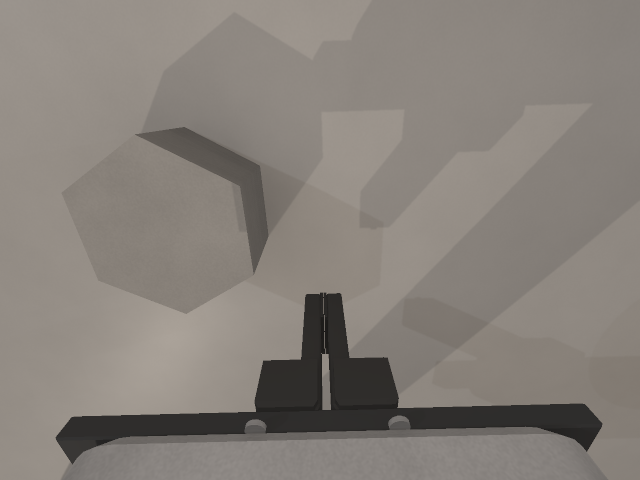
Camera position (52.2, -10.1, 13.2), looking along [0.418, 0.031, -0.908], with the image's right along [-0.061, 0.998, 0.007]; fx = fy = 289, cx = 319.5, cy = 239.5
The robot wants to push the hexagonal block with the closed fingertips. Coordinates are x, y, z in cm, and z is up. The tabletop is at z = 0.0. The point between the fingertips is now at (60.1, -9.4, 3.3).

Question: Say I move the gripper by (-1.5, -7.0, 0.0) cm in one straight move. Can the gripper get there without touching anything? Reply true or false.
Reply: false

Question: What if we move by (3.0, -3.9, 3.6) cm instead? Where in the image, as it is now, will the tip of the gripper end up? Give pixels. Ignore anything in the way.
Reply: (209, 438)

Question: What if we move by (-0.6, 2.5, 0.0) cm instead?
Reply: (384, 300)

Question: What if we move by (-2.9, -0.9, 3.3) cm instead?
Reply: (301, 302)

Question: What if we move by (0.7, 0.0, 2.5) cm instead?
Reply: (323, 369)

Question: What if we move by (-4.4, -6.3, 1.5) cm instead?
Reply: (132, 217)

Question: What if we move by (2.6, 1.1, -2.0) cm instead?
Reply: (340, 327)

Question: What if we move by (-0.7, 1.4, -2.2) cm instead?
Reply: (352, 271)
